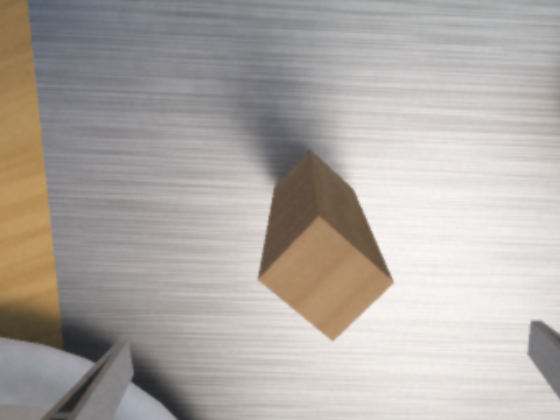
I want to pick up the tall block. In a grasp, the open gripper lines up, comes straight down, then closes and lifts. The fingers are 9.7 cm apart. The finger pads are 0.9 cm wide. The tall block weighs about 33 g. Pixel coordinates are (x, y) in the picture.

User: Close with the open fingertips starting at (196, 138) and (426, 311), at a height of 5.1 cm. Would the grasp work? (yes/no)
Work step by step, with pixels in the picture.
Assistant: Way in: clear.
The fingers overlap it by 4.6 cm from their tips.
Width at the pads: 2.6 cm
Once gripped, the pads press on it head-on.
Weight: about 33 g
Center of mass: (318, 222), 0.2 cm horizontally from the middle of where it's gripped
The pads can hold that.
Answer: yes
